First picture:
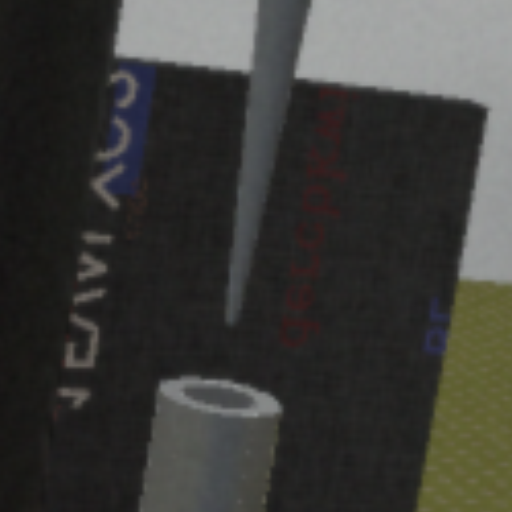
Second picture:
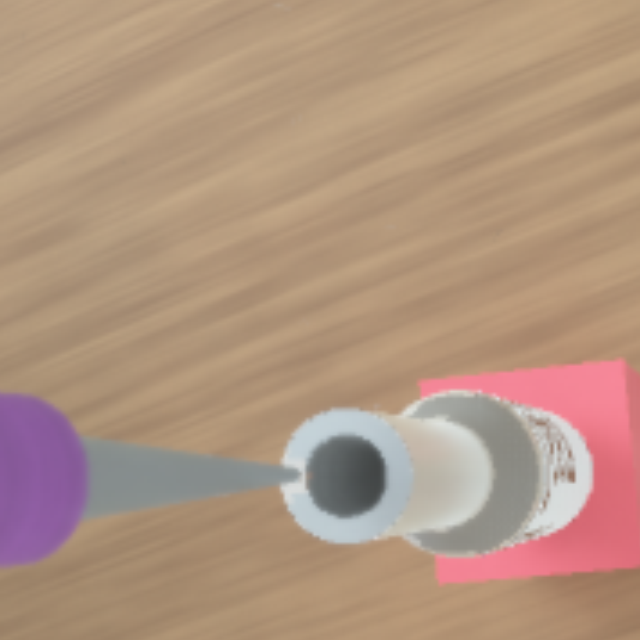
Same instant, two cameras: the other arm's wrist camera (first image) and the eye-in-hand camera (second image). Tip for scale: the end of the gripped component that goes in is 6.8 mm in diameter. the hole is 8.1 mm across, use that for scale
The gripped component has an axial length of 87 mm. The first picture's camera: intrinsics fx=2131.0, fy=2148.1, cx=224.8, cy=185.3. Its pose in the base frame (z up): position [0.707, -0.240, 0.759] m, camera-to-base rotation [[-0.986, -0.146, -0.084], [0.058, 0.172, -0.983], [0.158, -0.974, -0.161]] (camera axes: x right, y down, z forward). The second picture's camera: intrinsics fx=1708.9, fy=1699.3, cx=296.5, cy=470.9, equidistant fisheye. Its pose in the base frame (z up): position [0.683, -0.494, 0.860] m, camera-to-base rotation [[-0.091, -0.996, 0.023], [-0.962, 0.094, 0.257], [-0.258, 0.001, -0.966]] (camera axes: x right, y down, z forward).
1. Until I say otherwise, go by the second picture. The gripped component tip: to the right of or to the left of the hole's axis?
left
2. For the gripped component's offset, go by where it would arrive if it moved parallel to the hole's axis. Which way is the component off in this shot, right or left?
It's off to the left.
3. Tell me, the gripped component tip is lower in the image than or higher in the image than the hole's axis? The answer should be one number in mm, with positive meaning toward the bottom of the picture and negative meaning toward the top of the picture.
-0.2
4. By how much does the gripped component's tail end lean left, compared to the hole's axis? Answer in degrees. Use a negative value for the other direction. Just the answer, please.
7.0
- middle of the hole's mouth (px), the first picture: (220, 396)
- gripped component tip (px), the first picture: (231, 321)
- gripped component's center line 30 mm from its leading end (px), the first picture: (278, 38)
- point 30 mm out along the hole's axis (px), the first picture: (266, 115)
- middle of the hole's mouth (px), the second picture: (345, 476)
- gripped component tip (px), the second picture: (294, 474)
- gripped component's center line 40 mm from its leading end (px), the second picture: (78, 478)
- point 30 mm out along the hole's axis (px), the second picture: (258, 477)
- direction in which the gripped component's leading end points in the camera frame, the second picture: [0.37, 0.00, 0.93]
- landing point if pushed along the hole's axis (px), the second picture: (317, 474)
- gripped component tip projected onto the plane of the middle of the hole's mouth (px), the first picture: (217, 403)
